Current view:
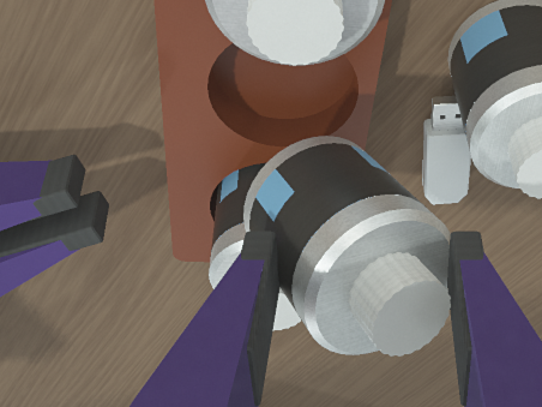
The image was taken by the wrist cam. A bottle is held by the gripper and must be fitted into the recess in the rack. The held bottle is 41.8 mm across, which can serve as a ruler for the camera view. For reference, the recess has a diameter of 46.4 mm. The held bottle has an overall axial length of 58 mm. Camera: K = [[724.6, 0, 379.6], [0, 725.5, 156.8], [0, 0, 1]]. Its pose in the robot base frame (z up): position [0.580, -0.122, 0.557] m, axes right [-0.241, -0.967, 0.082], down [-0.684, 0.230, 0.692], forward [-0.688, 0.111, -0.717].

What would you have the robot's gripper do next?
Swing the bottle's rear end 23° left and 16° to the far side, pivoting on its leading end. Move the bottle 7.9 mm left and 12.6 mm to the near side. Then push it straight in.
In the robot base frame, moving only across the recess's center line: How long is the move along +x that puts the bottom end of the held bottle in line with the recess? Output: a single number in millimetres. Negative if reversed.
+14.5
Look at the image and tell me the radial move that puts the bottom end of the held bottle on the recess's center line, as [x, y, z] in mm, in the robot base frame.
[14.5, 3.5, 0.0]
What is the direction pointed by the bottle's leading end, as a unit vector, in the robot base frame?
[-0.13, 0.45, -0.89]
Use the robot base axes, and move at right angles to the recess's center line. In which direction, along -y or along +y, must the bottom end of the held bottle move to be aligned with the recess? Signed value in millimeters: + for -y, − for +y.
-3.5
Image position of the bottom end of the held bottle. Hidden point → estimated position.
[310, 199]
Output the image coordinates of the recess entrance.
[284, 92]
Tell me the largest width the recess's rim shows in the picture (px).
151
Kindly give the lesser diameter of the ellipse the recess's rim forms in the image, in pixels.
117
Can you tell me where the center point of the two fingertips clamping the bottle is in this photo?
[363, 258]
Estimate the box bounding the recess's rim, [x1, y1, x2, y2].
[208, 29, 358, 146]
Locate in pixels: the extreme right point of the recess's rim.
[358, 92]
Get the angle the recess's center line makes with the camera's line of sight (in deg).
39
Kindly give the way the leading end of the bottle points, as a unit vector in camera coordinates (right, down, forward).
[-0.47, -0.42, 0.77]
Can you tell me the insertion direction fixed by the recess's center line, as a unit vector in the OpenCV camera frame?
[-0.08, -0.69, 0.72]
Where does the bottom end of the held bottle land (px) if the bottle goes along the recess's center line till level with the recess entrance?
[309, 122]
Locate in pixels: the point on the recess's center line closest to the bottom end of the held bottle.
[282, 168]
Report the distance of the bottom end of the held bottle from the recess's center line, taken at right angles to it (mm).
14.9
